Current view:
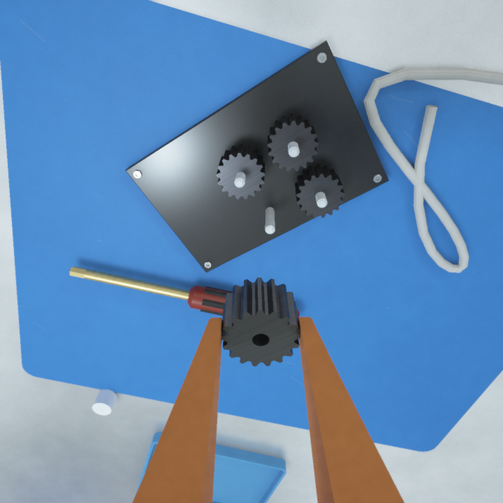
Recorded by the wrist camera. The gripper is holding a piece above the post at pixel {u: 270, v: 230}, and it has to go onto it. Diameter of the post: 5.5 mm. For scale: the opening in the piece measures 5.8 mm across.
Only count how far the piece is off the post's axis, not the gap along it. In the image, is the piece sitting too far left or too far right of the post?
Left
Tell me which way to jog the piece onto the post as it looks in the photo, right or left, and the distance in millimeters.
Right, 4.4 millimeters
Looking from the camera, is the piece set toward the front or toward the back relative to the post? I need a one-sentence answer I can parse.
It is set toward the front.
